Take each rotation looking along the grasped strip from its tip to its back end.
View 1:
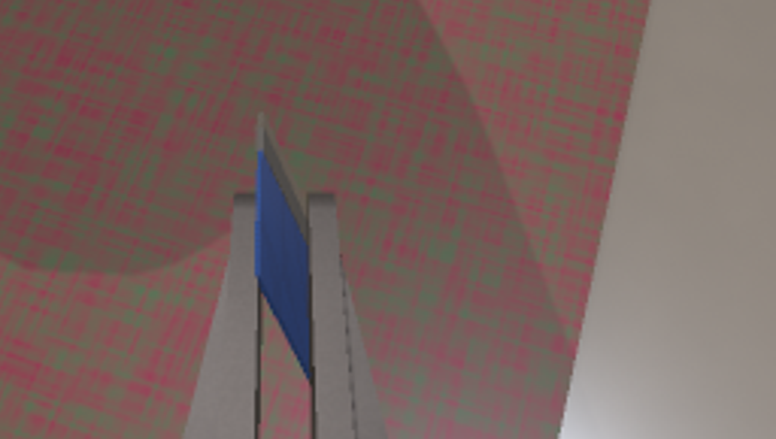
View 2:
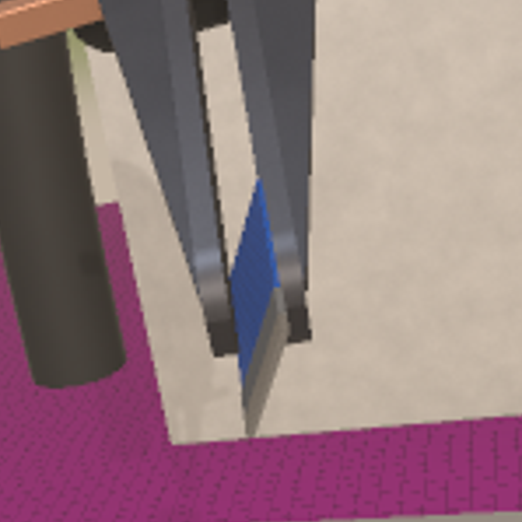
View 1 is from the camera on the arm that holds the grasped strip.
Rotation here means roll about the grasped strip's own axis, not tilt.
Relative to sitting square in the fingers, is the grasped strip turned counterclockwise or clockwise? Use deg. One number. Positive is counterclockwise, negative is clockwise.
-20
